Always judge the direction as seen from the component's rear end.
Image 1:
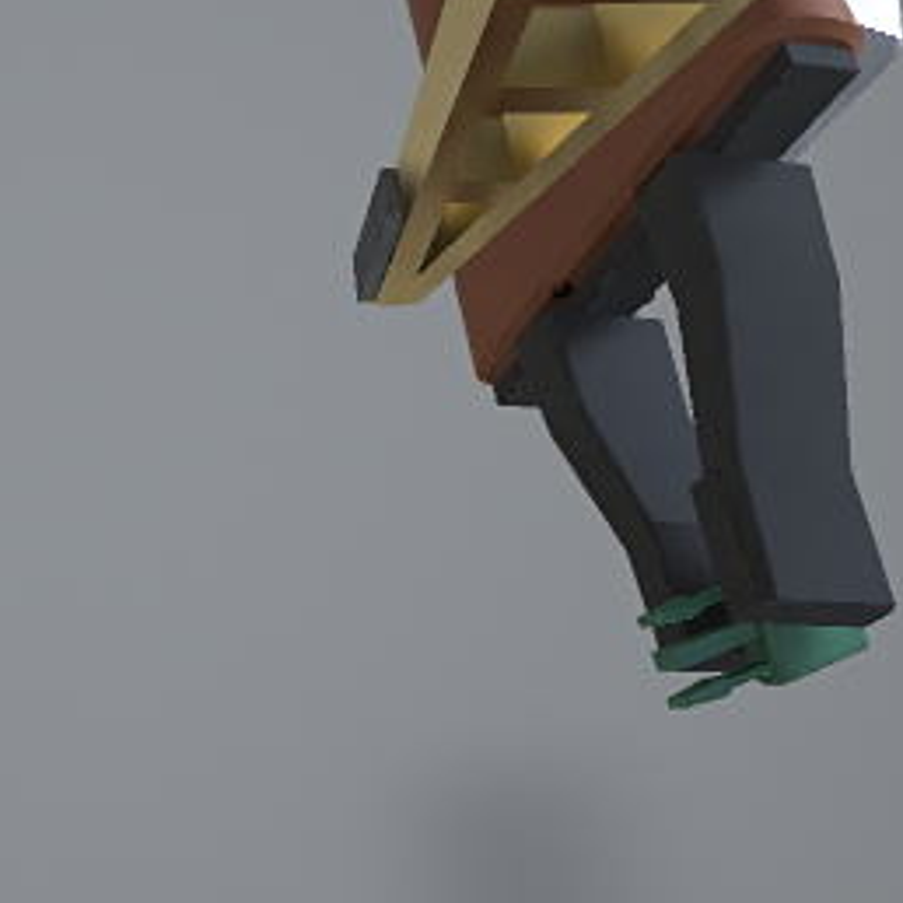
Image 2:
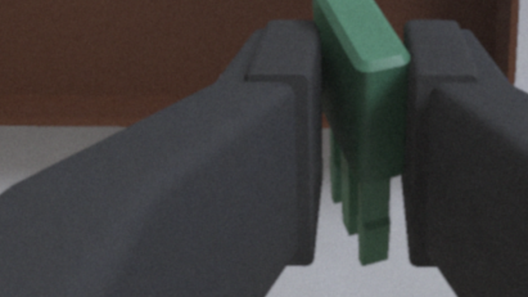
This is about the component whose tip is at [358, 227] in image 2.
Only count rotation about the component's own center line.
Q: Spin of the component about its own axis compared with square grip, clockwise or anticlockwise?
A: anticlockwise
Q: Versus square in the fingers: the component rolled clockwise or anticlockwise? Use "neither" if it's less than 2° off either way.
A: anticlockwise
